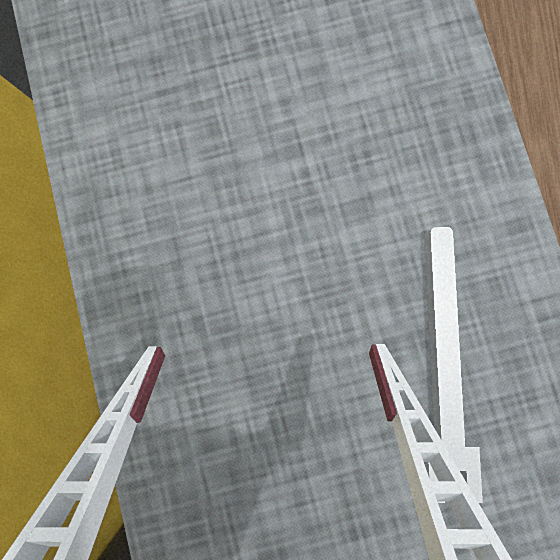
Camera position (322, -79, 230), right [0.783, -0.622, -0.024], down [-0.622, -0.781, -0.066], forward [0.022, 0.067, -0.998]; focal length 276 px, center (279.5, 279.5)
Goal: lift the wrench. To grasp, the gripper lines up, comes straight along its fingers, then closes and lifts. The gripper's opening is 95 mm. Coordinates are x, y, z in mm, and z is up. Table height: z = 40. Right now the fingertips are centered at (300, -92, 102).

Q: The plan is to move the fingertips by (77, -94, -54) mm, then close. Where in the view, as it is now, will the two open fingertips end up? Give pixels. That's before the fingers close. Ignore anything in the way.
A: (383, 376) and (534, 374)

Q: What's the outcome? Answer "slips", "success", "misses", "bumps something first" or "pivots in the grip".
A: success
